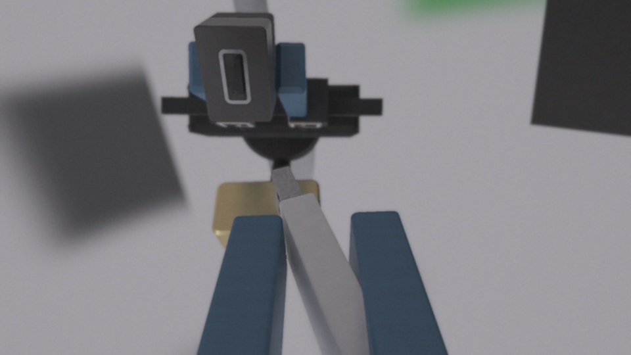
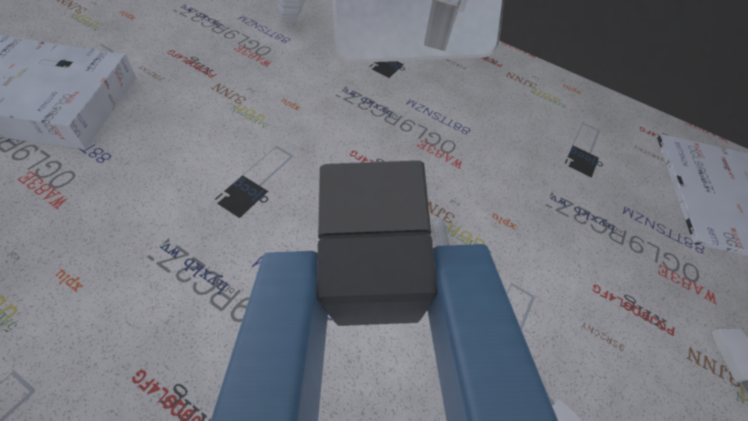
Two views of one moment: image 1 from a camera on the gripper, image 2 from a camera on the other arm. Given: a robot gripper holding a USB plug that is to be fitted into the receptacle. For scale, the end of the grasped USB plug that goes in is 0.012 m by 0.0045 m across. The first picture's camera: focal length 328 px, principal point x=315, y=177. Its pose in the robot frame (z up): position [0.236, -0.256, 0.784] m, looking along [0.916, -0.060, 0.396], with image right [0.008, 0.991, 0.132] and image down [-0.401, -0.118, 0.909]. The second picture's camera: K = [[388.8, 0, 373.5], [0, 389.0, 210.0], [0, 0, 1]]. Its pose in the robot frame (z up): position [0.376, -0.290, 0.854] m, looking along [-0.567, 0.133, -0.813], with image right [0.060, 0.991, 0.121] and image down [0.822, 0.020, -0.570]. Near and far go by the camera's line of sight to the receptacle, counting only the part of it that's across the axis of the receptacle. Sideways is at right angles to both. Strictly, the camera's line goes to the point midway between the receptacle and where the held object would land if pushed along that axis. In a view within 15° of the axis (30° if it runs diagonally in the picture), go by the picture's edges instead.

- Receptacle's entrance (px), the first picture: x=235, y=77
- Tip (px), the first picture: x=281, y=185
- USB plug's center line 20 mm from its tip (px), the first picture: x=309, y=252
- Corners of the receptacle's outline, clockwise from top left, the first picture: x=222, y=53, x=242, y=53, x=247, y=100, x=228, y=100
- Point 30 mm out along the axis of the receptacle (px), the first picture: x=207, y=125
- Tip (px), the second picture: x=439, y=28
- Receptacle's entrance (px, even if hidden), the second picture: x=373, y=194
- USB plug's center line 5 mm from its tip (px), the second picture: x=446, y=6
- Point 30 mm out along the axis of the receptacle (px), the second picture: x=368, y=78
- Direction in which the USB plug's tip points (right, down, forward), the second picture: [-0.31, 0.93, -0.22]
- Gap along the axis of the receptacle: 24.3 mm
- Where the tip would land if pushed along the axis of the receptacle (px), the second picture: x=454, y=139
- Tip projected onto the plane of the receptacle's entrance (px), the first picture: x=287, y=138

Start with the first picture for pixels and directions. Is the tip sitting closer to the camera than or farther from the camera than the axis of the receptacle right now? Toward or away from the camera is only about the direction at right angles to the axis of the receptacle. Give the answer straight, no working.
Farther

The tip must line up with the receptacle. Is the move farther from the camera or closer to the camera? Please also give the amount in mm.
13.0 mm closer

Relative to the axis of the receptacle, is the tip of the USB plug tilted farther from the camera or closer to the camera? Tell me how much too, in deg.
3° closer

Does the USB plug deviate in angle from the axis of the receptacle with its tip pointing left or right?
Left

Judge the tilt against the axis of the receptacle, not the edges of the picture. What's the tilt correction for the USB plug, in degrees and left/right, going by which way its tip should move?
22° right

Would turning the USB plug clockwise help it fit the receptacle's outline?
Yes.

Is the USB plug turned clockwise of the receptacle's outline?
No.
